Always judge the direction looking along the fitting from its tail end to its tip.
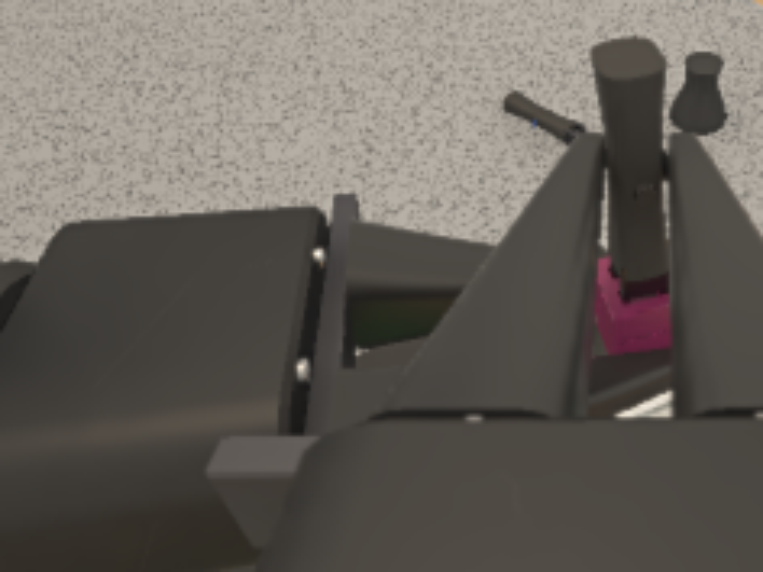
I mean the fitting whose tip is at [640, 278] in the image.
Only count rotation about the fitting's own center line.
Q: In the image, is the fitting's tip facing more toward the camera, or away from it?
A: Away

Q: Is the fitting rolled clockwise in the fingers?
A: No
